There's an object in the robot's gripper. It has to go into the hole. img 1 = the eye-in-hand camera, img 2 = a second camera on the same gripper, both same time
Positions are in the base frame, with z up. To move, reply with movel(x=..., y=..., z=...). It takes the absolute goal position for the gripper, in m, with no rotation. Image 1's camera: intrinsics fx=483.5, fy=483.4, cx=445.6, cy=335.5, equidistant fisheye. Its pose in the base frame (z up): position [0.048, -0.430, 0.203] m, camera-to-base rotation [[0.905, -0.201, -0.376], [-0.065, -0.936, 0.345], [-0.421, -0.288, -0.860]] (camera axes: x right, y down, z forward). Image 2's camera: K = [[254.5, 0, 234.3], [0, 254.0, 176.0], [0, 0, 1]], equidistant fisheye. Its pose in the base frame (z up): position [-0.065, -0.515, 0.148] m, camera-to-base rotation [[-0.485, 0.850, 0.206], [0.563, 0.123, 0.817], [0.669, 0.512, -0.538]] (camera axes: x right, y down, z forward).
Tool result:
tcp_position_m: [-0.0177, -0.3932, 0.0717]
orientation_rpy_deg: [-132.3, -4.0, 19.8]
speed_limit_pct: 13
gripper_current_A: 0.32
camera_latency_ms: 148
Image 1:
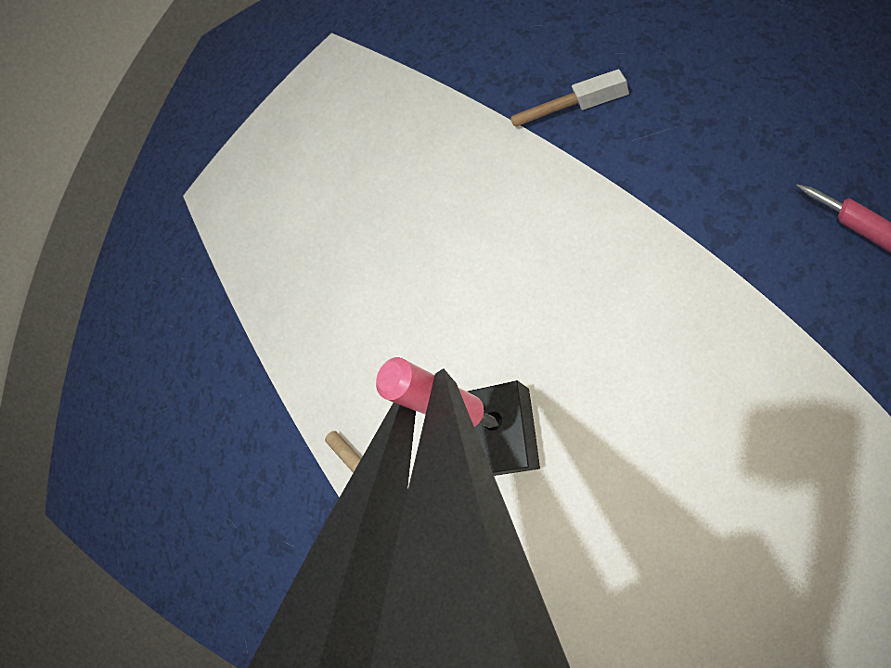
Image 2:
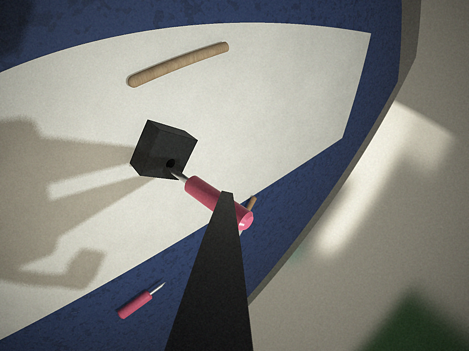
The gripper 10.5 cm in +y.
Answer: movel(x=-0.0177, y=-0.2882, z=0.0717)
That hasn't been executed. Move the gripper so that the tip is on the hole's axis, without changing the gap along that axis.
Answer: movel(x=-0.0202, y=-0.3910, z=0.0717)
